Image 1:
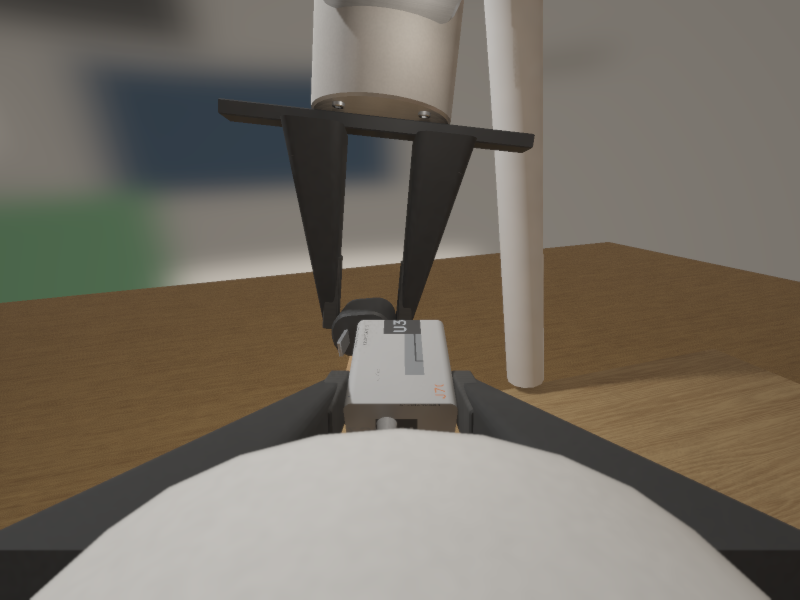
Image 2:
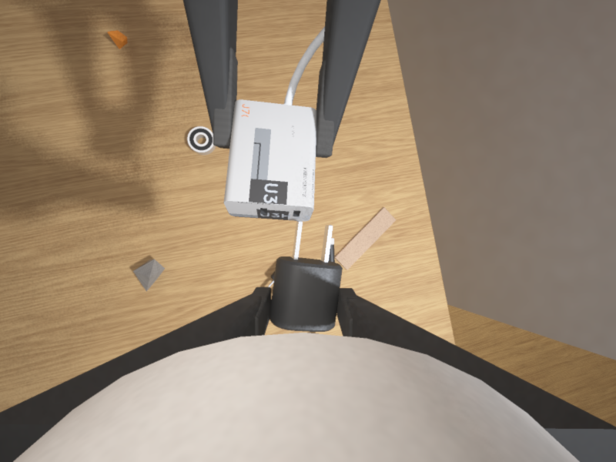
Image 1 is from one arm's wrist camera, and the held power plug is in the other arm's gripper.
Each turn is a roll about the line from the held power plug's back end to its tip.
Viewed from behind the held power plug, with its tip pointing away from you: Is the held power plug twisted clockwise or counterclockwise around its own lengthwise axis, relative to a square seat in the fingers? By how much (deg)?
Clockwise, 10.6 deg
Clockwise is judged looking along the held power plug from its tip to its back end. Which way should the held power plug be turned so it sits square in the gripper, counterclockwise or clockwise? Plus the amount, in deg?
Clockwise, 10.6 deg
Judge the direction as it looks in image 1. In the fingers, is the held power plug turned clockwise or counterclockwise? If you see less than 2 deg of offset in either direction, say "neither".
Counterclockwise
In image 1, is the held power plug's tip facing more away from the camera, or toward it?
Toward
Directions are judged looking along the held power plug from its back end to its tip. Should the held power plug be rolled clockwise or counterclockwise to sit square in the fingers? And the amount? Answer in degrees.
Counterclockwise, 10.6 deg
